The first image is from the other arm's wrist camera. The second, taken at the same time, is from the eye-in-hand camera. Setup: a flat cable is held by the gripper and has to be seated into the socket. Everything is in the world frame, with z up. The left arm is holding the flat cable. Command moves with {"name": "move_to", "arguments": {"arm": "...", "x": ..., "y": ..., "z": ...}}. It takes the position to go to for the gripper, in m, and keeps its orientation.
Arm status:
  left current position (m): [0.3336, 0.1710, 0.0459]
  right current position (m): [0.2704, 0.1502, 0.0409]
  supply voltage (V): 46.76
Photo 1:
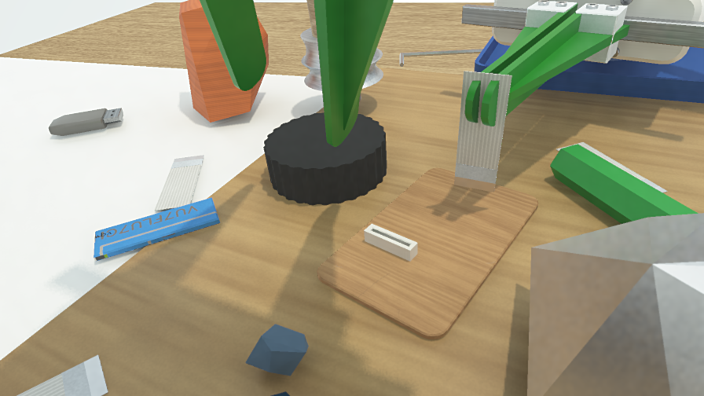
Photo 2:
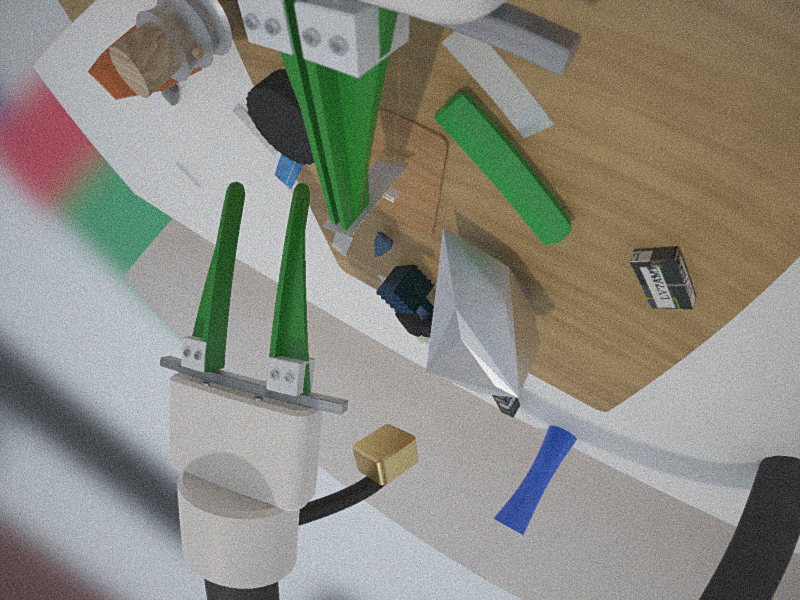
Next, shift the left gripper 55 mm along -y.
{"name": "move_to", "arguments": {"arm": "left", "x": 0.3336, "y": 0.1160, "z": 0.0459}}
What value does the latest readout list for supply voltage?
46.76 V
